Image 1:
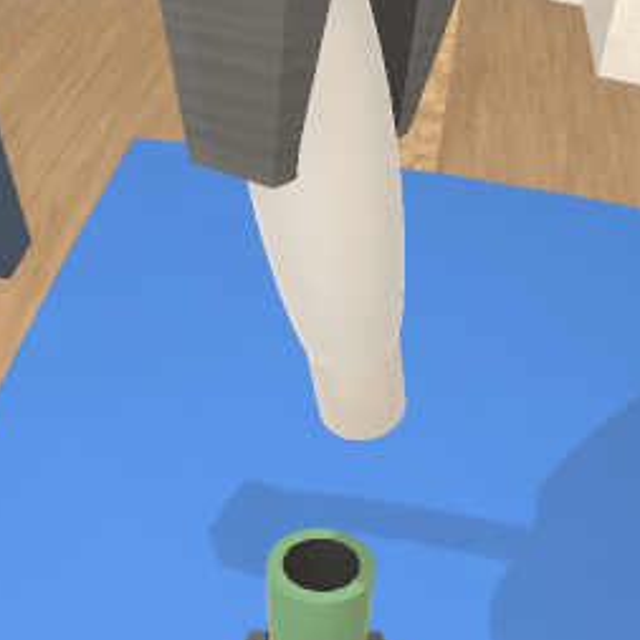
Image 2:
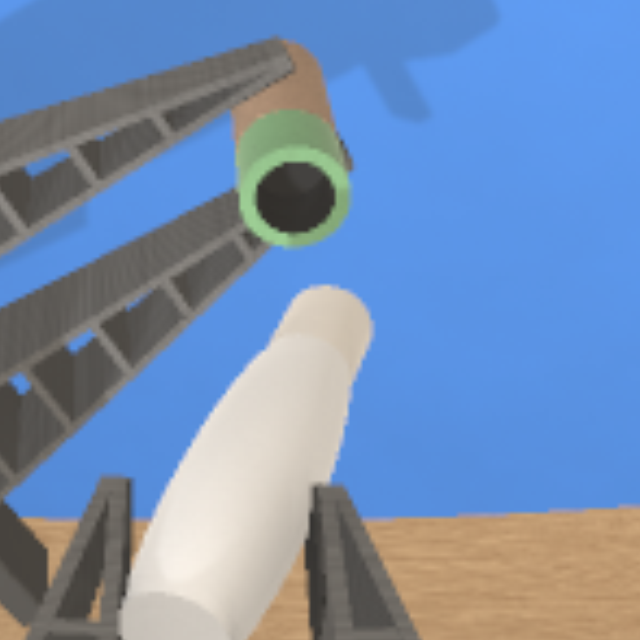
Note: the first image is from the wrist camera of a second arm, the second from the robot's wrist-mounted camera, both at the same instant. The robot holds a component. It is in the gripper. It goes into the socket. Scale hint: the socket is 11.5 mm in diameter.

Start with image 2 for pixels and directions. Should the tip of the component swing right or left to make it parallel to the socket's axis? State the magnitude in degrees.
Left, 19°

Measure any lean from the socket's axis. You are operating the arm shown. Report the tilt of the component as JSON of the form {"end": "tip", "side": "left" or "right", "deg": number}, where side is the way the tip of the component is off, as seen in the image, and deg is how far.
{"end": "tip", "side": "right", "deg": 19}

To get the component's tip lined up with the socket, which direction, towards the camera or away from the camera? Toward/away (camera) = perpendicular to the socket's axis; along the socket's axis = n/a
Towards

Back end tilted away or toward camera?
toward

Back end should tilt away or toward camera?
away
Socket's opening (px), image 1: (321, 564)
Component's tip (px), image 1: (363, 408)
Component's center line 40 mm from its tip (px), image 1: (316, 133)
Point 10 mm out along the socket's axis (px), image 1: (324, 512)
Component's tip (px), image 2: (330, 322)
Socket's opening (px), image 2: (295, 198)
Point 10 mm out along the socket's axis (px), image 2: (300, 232)
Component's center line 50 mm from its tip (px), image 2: (203, 577)
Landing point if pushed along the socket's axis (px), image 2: (311, 220)
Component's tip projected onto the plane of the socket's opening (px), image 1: (350, 562)
